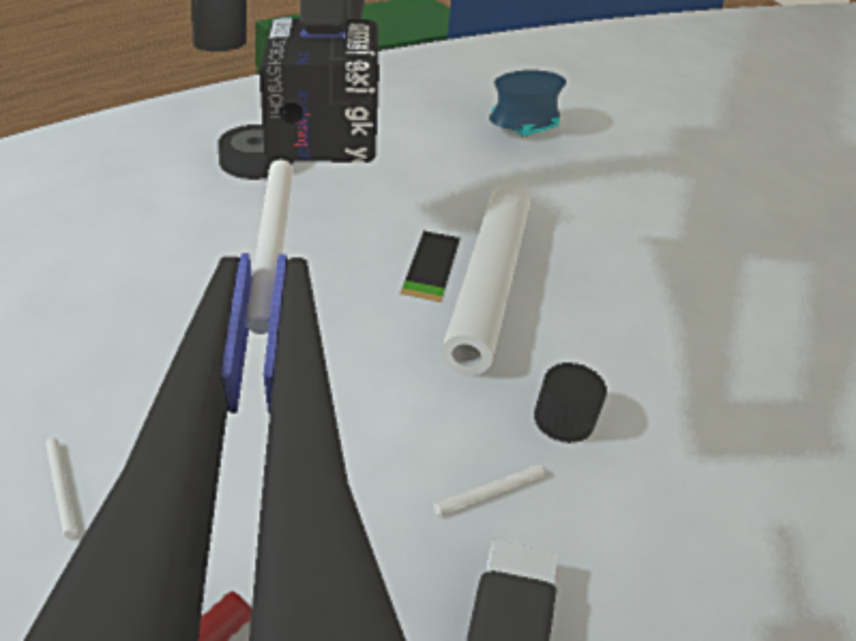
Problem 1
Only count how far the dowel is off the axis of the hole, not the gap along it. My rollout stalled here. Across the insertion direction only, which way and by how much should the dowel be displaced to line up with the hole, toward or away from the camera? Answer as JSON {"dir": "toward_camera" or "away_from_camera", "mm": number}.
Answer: {"dir": "away_from_camera", "mm": 2.5}
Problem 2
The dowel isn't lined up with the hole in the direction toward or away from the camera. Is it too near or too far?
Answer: Too near
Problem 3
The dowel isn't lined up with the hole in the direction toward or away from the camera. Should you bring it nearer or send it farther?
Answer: Farther
